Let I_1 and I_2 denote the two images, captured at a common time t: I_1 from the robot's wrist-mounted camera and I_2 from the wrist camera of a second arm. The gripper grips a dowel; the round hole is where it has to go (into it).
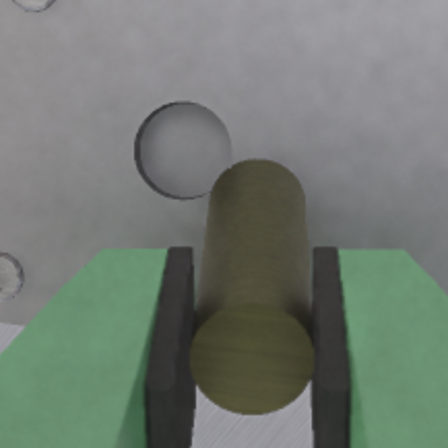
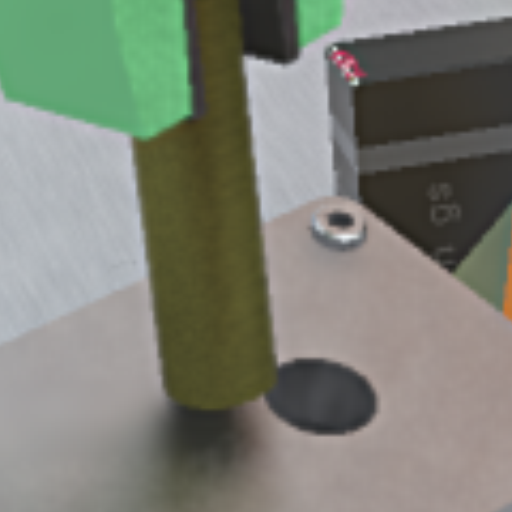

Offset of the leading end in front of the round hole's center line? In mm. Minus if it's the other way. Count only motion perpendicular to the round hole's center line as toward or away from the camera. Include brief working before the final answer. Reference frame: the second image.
Leading end at (220, 379), round hole at (320, 396)
Gap along the axis ≈ 3.3 mm
Pushed straight in, it lands at (216, 404)
Its miss has a component of 27.7 px toward the viewer
Scale that way ≈ 6.65 px/mm
Offset = 27.7 / 6.65 = 4.2 mm
Final answer: 4.2

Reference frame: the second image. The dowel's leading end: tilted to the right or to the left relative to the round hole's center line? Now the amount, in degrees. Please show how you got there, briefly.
Leading end at (220, 379)
20 mm back along its center line: (198, 194)
If it were straight, that would be at (247, 218)
The difference has a component of 53.8 px to the left
At about 10.86 px/mm, that's 53.8 / 10.86 = 5.0 mm
Its rear end leans asin(5.0 / 20) = 14° that way, so its leading end points to the right
Final answer: 14 degrees right

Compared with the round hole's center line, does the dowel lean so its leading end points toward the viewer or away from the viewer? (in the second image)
toward

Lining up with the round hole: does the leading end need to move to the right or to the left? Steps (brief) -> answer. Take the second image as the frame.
Leading end at (220, 379), round hole at (320, 396)
Gap along the axis ≈ 3.3 mm
Pushed straight in, it lands at (216, 404)
Its miss has a component of 101.4 px to the left
Scale that way ≈ 10.21 px/mm
Offset = 101.4 / 10.21 = 9.9 mm
Final answer: right
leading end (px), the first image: (257, 205)
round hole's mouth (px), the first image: (182, 150)
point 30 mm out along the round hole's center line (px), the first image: (165, 152)
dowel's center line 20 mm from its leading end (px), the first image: (255, 270)
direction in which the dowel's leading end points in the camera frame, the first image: [0.02, -0.42, 0.91]
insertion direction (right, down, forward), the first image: [0.01, -0.13, 0.99]
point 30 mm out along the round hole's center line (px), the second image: (369, 155)
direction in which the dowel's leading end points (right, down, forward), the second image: [0.03, 0.83, 0.56]
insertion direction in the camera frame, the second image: [-0.22, 0.70, 0.67]
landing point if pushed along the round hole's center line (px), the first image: (257, 203)

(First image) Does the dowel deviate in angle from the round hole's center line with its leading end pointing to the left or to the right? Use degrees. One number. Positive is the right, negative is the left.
0
